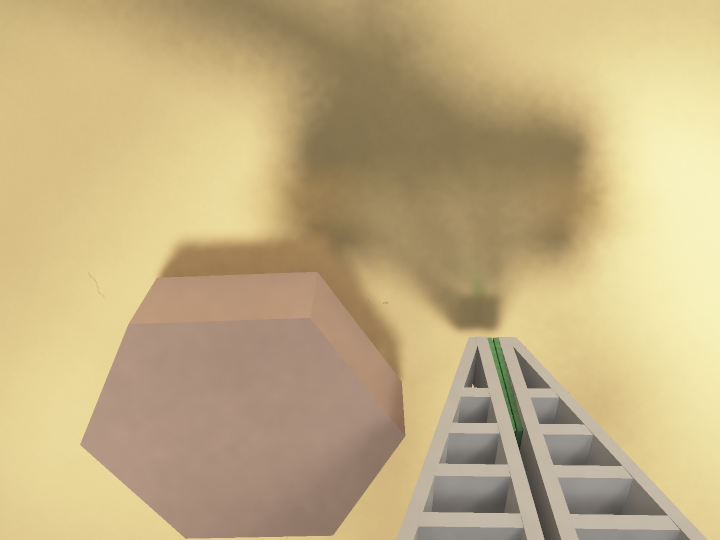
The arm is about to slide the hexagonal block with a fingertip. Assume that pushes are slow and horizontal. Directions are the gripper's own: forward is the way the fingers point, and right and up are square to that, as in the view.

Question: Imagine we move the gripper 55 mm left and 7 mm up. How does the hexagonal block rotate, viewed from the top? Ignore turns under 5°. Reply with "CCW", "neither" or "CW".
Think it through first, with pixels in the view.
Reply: The push goes from (490, 355) to (234, 325).
In the view, it goes mostly left.
The center of mass is at (248, 411).
The push's line passes above the center of mass.
Pushing left, above the center of mass, turns it counterclockwise.
Answer: CCW
